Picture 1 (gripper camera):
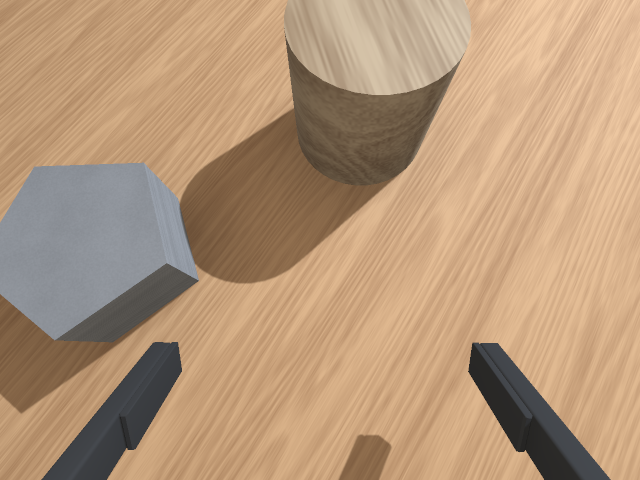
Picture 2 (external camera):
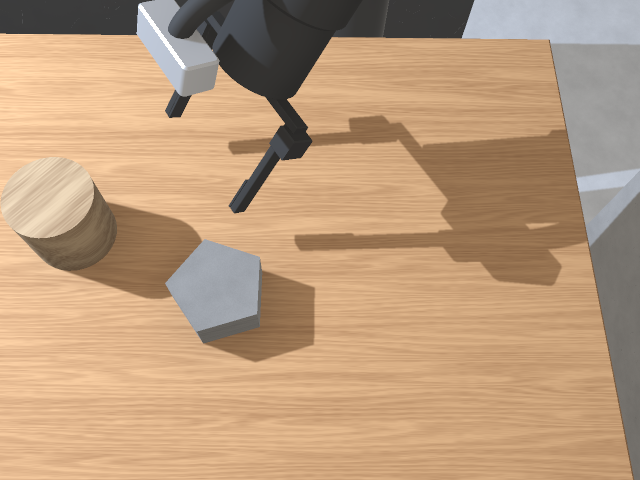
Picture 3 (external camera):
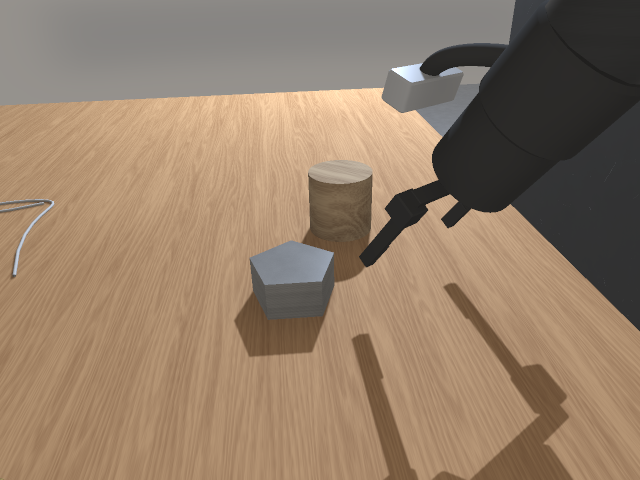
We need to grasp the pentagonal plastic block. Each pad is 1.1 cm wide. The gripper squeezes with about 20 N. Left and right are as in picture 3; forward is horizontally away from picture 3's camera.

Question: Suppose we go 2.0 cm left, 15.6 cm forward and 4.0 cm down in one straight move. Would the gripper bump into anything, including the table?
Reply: Yes
